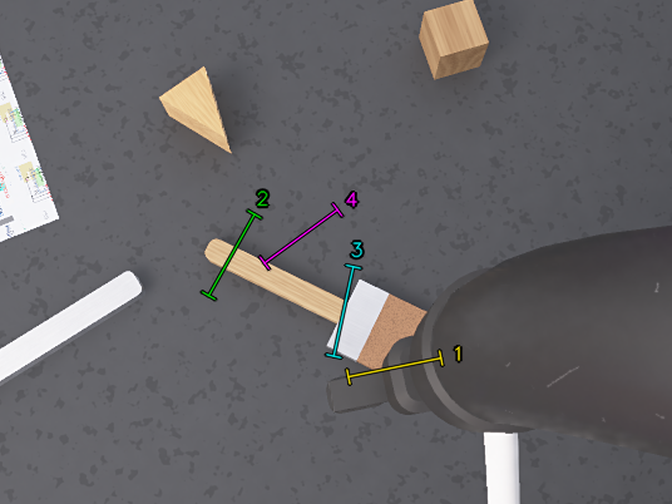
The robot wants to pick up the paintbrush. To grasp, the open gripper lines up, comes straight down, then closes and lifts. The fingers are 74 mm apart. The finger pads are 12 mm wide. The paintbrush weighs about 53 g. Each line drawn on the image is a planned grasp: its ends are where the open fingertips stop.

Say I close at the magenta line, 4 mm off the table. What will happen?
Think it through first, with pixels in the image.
Open fingertips: (264, 263) and (337, 209)
Way in: a finger hits the paintbrush at (266, 267).
Answer: A finger hits the paintbrush on the way in.
